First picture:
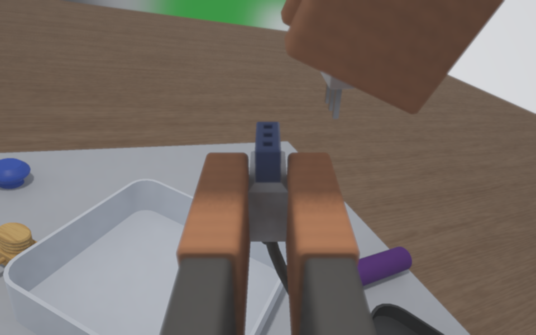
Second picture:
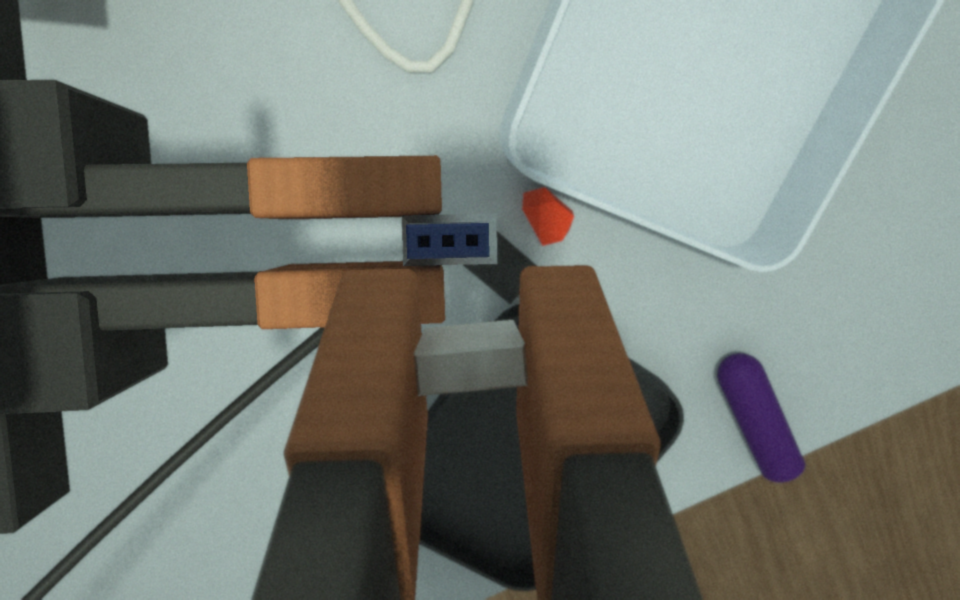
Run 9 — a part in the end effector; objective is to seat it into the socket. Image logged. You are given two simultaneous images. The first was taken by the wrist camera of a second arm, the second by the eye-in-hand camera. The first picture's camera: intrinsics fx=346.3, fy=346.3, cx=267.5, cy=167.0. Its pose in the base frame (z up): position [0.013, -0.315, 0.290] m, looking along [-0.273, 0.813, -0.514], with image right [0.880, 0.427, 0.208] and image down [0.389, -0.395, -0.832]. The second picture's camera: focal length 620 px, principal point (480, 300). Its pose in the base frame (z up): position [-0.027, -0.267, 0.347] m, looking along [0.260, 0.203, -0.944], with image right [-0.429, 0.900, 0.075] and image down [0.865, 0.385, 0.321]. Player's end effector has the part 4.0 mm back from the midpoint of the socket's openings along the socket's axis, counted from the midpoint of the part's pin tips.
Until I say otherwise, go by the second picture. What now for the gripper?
Roll the part 4° clockwise, as seen from its rear end. Move the part 0.003 m left and 0.013 m toward the top of the picture. Then guide it straight in.
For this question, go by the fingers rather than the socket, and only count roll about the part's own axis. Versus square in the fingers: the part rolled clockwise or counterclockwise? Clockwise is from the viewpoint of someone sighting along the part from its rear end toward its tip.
Counterclockwise
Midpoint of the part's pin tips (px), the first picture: (331, 109)
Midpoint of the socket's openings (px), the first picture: (267, 134)
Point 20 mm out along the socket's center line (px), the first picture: (267, 30)
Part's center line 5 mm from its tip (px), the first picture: (333, 85)
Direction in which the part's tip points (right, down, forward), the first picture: [0.00, 0.82, 0.57]
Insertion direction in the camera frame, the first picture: [0.00, 0.82, 0.57]
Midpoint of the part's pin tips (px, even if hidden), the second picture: (470, 332)
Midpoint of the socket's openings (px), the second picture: (447, 241)
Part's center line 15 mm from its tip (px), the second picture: (470, 353)
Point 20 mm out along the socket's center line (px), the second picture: (442, 245)
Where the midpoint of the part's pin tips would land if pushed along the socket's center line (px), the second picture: (470, 327)
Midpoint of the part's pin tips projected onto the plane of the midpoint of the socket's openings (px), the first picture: (329, 127)
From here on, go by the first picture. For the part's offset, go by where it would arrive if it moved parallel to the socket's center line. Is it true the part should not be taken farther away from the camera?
Yes
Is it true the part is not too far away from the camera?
No
